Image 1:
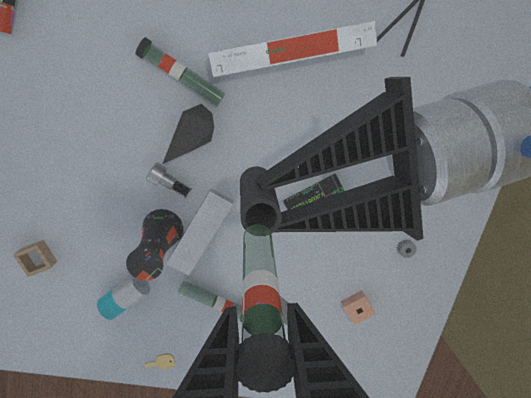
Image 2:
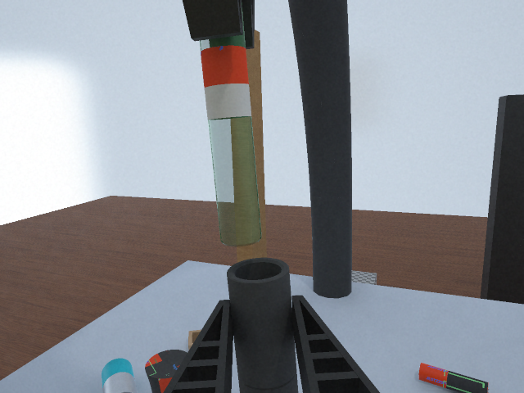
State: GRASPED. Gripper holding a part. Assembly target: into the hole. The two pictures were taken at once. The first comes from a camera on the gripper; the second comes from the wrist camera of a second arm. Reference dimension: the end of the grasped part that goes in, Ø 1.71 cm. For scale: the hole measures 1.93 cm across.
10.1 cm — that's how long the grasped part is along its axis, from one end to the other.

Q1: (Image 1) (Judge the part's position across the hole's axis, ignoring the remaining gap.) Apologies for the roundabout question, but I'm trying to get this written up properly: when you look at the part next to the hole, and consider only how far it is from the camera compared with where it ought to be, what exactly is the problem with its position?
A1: It's too far from the camera

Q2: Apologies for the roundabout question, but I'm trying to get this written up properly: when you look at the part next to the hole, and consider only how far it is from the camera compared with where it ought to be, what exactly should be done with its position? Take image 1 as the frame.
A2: Move it closer to the camera

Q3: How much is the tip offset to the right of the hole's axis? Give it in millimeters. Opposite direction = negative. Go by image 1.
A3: -4

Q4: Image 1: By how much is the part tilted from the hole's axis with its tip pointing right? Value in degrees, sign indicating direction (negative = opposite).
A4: +1.4

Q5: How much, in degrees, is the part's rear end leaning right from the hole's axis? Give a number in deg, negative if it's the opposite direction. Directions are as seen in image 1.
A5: -1.4
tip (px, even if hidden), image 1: (257, 236)
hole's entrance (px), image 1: (261, 218)
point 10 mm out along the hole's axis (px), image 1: (262, 225)
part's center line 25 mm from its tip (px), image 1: (258, 258)
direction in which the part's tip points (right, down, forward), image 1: [-0.03, -0.38, 0.93]
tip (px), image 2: (241, 240)
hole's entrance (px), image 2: (257, 268)
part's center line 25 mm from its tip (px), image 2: (235, 181)
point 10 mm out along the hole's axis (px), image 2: (255, 245)
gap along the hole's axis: 11 mm
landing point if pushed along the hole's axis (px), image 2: (243, 266)
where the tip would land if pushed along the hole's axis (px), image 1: (256, 227)
